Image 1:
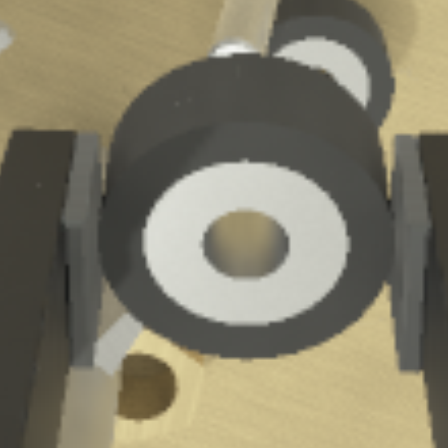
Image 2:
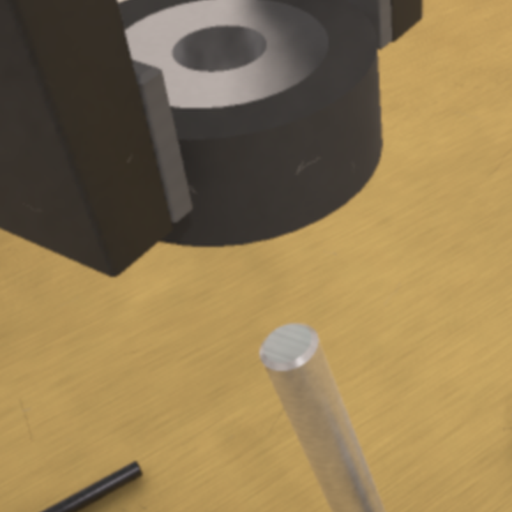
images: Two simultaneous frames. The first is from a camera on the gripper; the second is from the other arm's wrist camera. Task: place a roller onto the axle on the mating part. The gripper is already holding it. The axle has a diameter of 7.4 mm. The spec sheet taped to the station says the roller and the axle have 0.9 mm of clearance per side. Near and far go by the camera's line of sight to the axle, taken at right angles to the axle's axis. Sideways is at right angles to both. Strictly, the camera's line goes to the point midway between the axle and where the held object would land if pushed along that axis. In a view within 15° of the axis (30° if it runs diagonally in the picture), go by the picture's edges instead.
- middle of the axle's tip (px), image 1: (233, 66)
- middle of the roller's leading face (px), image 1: (246, 166)
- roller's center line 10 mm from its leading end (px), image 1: (245, 223)
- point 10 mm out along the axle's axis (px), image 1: (223, 102)
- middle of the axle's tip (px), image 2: (287, 342)
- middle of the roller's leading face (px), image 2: (238, 154)
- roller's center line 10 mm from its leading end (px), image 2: (225, 76)
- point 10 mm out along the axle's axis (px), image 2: (265, 289)
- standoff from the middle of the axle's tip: 27 mm
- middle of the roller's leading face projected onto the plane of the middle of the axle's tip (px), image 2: (300, 311)
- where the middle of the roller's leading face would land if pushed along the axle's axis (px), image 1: (270, 59)

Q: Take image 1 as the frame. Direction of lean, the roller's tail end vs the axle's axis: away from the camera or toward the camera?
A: away

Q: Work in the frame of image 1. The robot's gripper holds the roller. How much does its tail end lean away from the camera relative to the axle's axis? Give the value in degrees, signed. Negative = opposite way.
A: +5

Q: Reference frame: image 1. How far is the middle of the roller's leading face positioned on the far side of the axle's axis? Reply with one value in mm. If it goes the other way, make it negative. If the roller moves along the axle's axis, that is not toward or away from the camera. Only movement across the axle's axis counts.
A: -2

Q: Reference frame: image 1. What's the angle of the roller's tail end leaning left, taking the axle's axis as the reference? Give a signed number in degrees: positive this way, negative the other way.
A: -8

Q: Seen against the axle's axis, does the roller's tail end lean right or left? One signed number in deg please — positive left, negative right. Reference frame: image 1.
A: -8
